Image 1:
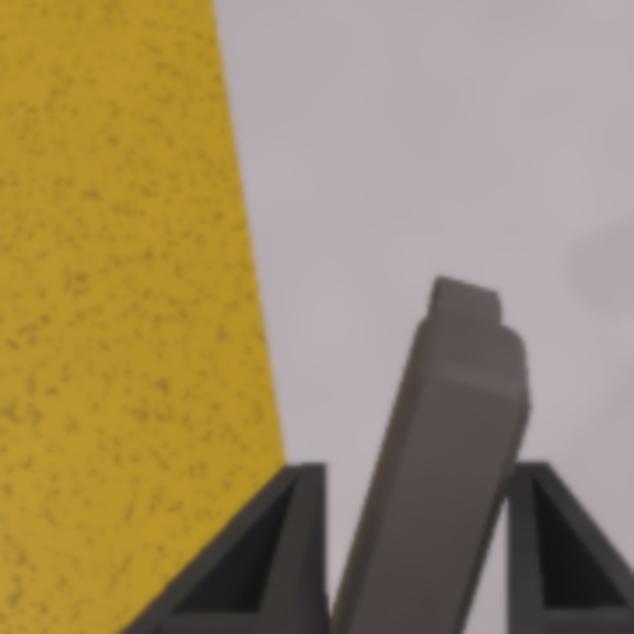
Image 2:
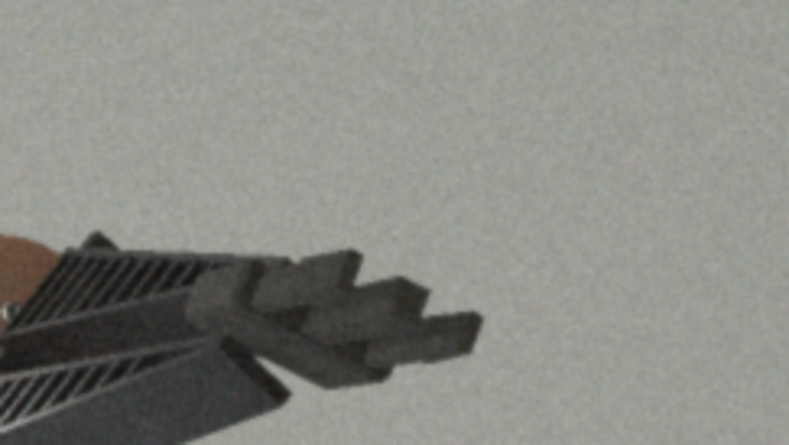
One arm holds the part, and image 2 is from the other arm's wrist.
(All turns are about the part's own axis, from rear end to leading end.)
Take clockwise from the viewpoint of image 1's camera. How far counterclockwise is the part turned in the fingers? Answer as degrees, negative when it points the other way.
-17
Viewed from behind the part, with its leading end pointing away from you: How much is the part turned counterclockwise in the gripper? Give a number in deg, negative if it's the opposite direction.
-17
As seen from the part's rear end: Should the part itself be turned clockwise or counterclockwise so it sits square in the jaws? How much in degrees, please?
counterclockwise, 17°
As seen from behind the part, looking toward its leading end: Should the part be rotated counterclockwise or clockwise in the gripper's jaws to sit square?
counterclockwise
